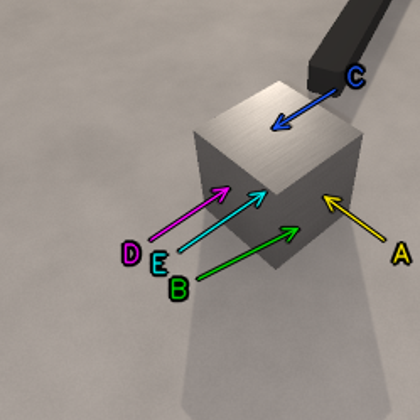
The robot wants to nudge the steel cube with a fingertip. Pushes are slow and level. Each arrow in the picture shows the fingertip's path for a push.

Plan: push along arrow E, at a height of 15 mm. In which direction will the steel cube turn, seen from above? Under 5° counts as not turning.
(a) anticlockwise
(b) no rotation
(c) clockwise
b
